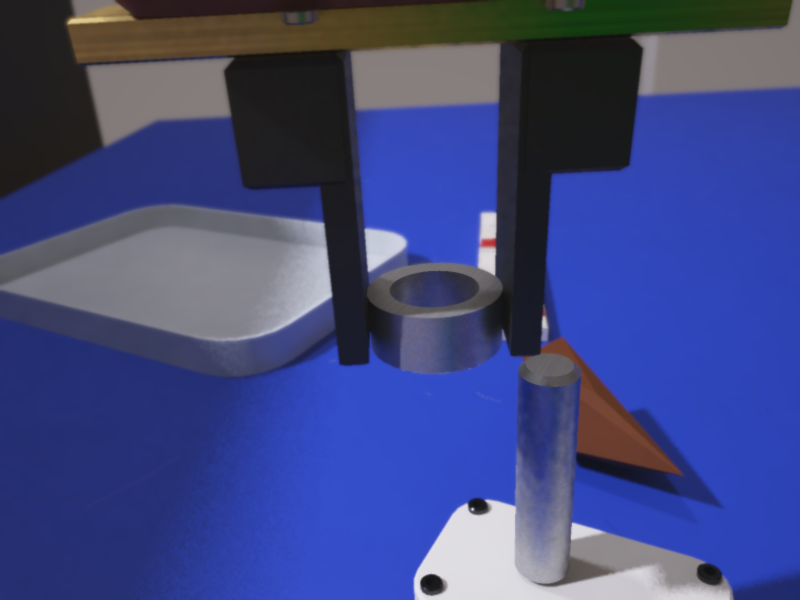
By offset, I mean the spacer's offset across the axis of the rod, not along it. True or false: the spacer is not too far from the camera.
True
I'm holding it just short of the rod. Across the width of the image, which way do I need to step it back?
To the right.
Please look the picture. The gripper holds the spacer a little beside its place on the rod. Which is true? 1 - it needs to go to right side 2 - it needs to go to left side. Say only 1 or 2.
1
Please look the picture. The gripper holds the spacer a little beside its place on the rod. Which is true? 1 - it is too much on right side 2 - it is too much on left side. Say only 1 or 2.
2
